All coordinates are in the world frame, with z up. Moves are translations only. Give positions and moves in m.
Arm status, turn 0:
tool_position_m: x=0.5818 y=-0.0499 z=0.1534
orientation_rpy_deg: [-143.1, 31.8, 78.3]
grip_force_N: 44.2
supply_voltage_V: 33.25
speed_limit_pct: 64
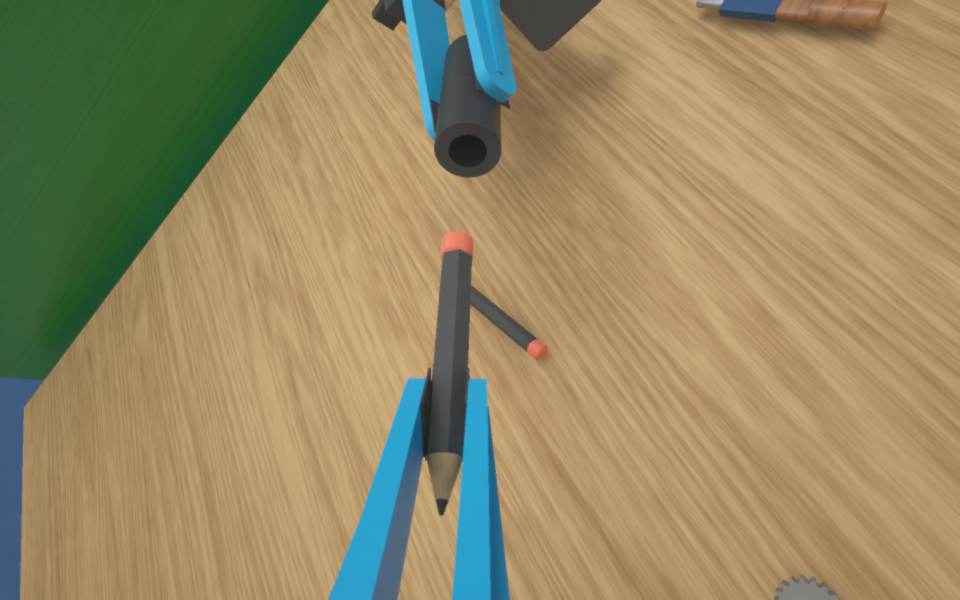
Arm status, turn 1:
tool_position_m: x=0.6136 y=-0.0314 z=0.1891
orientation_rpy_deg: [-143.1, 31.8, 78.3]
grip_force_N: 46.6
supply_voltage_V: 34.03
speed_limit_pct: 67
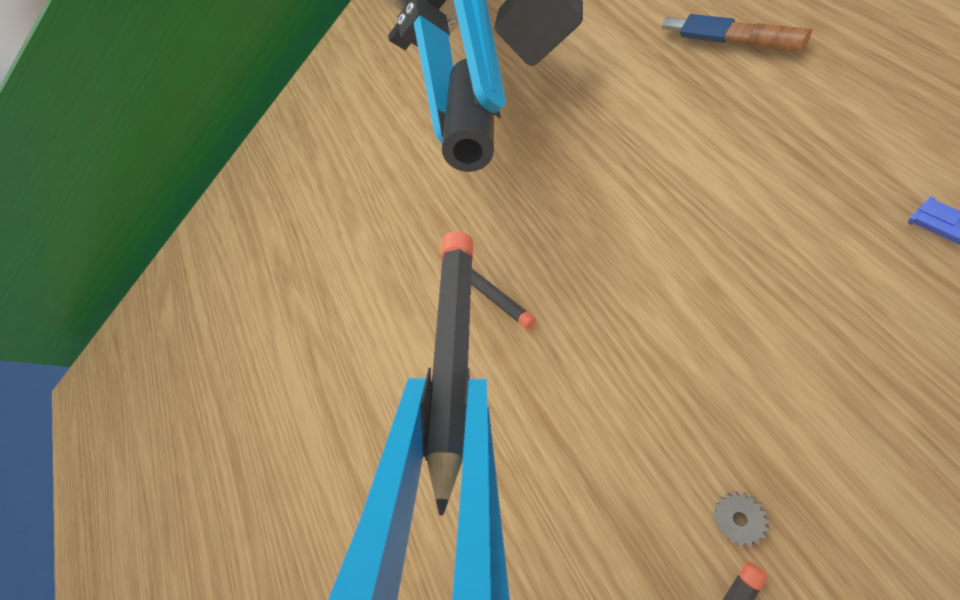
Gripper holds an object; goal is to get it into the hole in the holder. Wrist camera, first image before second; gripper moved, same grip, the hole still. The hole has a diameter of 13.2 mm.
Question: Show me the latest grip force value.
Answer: 46.6 N
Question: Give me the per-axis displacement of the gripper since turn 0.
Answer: x=0.0318 y=0.0185 z=0.0357
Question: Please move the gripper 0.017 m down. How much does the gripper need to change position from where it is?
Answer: x=0.0000 y=0.0000 z=-0.0170
